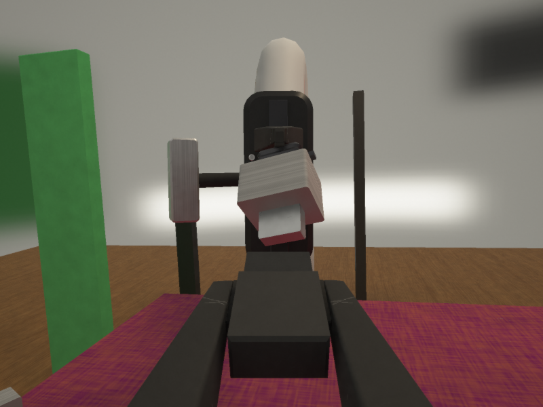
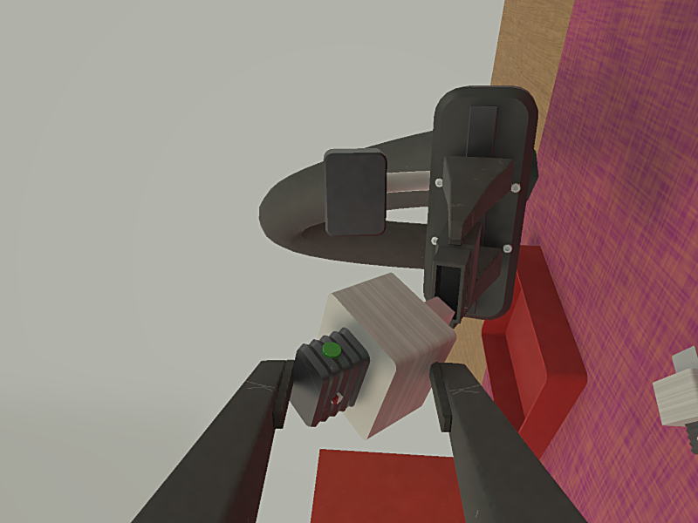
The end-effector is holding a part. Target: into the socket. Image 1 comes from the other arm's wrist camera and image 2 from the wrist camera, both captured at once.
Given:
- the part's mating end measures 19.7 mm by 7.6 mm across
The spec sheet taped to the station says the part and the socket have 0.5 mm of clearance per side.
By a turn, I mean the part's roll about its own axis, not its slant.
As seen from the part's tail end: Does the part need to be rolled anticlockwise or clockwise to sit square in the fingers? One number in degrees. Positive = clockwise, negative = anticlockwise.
-20

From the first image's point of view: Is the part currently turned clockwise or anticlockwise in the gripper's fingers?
anticlockwise

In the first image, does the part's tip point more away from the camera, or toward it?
toward
